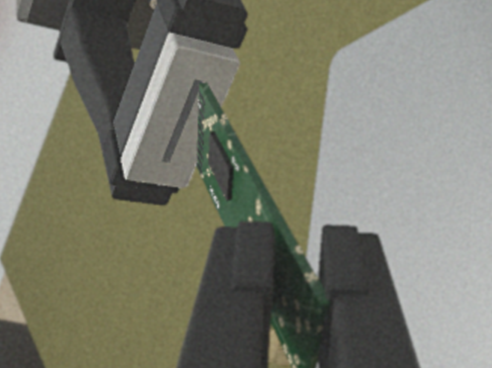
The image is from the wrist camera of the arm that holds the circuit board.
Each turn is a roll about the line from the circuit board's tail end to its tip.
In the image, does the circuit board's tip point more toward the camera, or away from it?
Away
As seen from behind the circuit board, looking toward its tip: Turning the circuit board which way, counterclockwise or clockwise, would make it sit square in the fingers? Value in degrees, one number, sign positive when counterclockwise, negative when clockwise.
3.2
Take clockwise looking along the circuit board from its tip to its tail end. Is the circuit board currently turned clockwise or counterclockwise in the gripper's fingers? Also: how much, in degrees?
Counterclockwise, 3.2°
